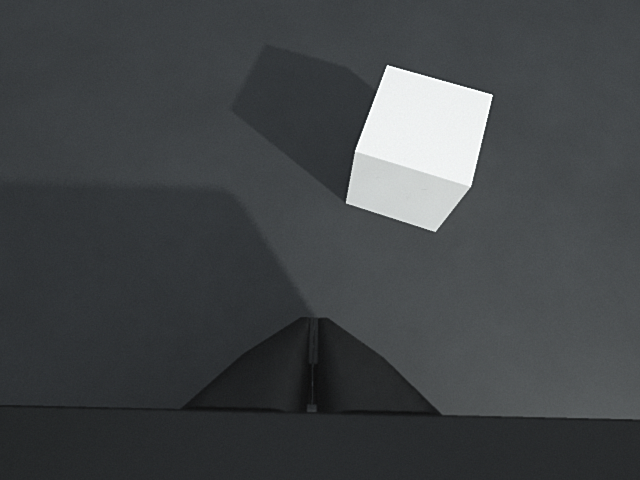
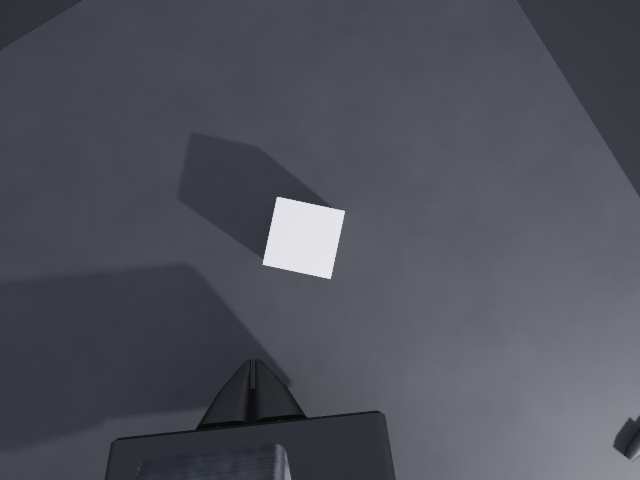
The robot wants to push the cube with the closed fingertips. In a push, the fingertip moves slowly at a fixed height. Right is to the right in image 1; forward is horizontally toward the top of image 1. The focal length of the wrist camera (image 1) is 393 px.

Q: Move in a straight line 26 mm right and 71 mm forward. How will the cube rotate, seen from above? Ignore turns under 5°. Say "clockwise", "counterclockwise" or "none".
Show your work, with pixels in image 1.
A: The push goes from [313, 336] to [380, 157].
In image 1, it goes mostly up.
The center of mass is at [412, 153]. Projected to the push's height, it's at [416, 146].
The push's line passes left of the center of mass.
Pushing up, left of the center of mass, turns it clockwise.
Answer: clockwise
